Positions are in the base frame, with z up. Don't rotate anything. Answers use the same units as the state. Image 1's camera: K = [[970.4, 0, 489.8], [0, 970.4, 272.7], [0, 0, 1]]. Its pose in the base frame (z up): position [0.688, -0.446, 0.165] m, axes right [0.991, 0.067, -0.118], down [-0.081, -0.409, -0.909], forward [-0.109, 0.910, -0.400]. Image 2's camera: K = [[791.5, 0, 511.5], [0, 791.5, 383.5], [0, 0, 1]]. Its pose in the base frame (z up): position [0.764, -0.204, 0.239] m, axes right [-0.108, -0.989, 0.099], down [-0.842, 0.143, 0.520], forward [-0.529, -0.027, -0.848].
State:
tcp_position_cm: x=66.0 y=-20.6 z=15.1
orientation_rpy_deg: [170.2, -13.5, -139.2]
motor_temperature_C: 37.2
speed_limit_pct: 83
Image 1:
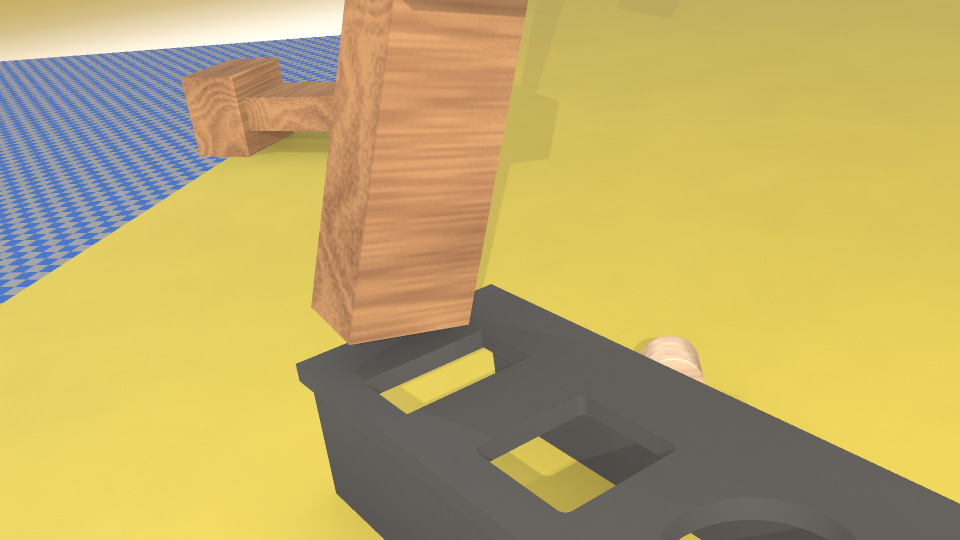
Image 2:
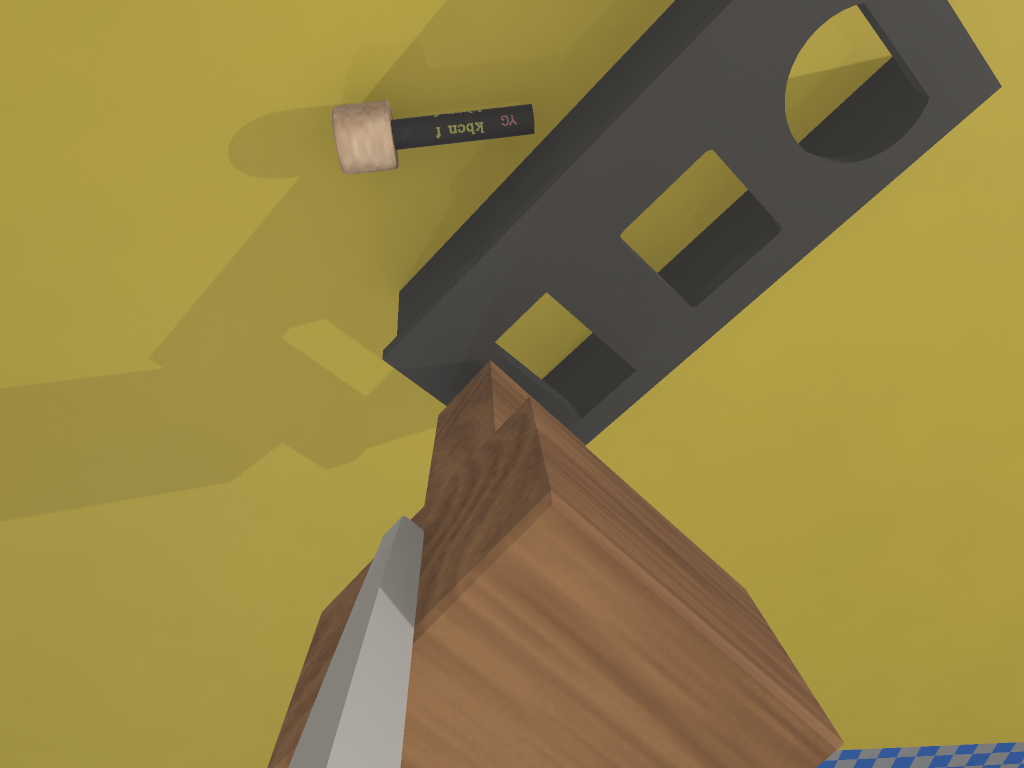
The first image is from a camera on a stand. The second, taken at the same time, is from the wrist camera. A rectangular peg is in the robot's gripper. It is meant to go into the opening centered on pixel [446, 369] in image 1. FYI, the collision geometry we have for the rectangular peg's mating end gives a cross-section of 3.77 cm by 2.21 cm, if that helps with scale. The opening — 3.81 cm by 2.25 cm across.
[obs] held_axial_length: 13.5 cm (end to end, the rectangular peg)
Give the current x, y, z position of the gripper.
x=66.0 y=-20.6 z=15.1
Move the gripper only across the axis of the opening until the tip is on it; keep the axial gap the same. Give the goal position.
x=67.7 y=-22.4 z=15.1
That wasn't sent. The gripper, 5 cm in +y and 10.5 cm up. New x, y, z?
x=66.0 y=-15.6 z=25.6
